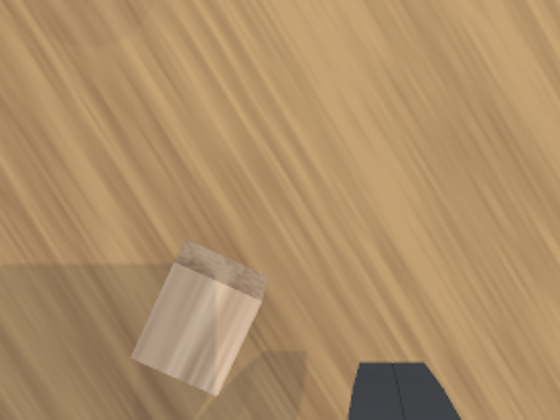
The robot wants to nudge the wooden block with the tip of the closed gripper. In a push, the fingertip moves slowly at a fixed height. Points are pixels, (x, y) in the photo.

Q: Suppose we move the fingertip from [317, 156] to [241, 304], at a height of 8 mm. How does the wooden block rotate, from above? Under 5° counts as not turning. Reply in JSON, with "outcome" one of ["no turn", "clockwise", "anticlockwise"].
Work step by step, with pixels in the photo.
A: In the photo, it goes mostly down.
The center of mass is at [201, 315].
The push's line passes right of the center of mass.
Pushing down, right of the center of mass, turns it clockwise.
Answer: {"outcome": "clockwise"}
